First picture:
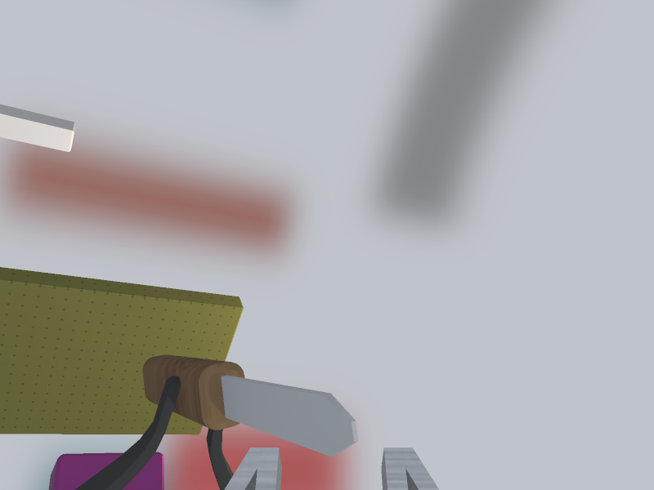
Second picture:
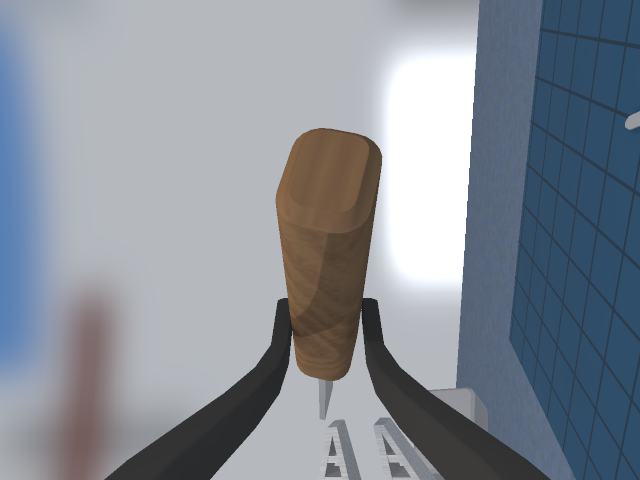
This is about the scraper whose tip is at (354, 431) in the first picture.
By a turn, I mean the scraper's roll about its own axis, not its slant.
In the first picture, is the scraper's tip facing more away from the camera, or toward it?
toward
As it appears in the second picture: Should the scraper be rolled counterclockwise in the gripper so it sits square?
yes
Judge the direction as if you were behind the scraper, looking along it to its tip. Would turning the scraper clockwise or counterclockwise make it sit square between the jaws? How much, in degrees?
counterclockwise, 14°
